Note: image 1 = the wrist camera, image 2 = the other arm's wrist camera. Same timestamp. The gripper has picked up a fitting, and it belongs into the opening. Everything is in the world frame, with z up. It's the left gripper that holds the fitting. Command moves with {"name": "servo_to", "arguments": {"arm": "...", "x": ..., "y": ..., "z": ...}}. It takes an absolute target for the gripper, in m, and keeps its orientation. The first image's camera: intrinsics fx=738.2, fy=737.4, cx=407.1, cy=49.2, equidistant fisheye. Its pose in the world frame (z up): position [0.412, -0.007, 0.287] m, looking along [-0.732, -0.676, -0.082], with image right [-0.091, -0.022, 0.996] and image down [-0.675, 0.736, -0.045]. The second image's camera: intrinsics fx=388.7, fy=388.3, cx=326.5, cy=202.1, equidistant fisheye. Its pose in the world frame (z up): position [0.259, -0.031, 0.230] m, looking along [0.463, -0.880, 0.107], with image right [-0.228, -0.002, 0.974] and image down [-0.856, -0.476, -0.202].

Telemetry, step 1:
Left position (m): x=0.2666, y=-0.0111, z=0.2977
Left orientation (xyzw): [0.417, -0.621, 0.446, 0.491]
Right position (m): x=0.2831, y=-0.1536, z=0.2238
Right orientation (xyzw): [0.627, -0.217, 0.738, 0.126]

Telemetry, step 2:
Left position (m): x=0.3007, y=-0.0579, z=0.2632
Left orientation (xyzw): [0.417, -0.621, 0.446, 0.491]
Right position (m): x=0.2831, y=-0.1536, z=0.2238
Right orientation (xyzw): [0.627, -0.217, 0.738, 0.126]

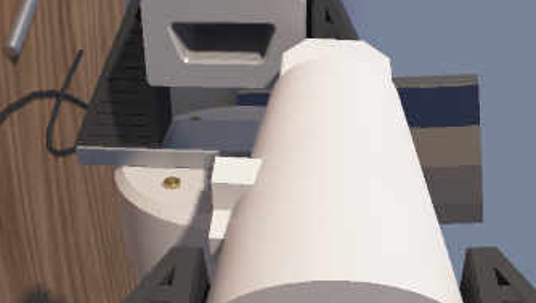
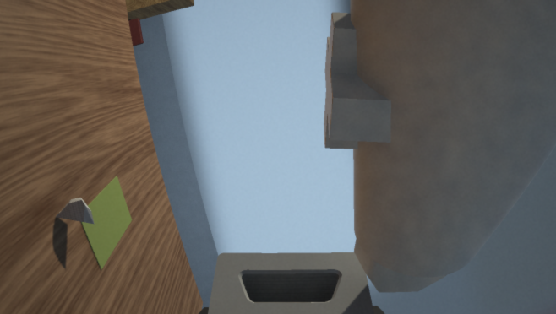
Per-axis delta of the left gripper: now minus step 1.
x=0.0341, y=-0.0468, z=-0.0345
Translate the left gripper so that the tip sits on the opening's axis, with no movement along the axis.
{"name": "servo_to", "arguments": {"arm": "left", "x": 0.3064, "y": -0.0558, "z": 0.2360}}
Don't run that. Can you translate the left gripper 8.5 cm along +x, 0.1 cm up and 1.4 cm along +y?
{"name": "servo_to", "arguments": {"arm": "left", "x": 0.3857, "y": -0.0439, "z": 0.2642}}
